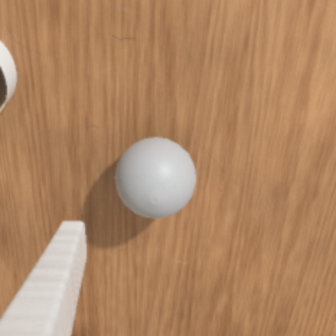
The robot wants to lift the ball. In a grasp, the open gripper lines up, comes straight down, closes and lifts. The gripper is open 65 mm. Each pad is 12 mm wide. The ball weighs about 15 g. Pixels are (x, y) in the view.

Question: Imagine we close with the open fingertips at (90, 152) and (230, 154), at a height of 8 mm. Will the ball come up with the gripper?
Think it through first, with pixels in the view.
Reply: Way in: clear.
The fingers overlap it by 29 mm from their tips.
Width at the pads: 35 mm
Once gripped, the pads press on it about 10° from head-on.
Weight: about 15 g
Center of mass: (155, 177), 7 mm horizontally from the middle of where it's gripped
The pads can hold that.
Answer: Yes.
